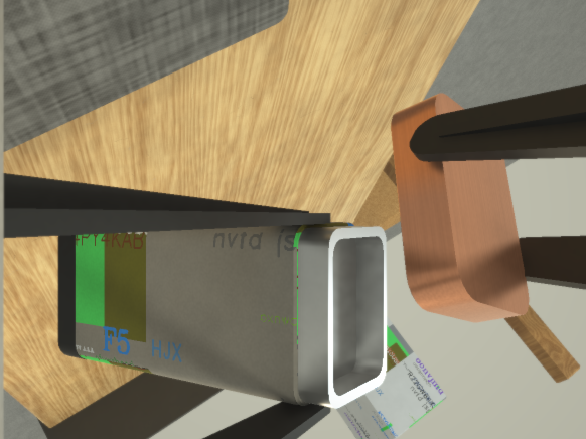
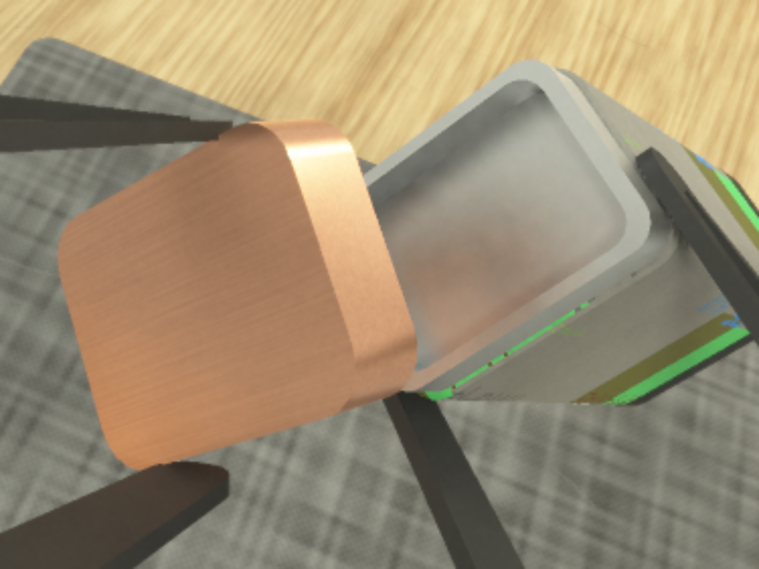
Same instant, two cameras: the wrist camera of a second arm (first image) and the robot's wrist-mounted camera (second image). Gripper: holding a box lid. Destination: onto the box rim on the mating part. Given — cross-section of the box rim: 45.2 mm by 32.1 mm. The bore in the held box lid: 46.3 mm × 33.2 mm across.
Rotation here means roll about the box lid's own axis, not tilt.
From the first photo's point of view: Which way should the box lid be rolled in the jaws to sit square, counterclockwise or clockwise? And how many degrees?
Clockwise, 23°
